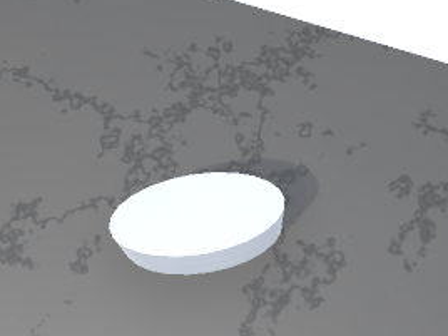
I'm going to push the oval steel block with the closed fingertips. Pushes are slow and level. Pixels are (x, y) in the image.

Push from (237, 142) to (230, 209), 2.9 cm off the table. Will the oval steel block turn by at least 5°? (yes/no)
yes
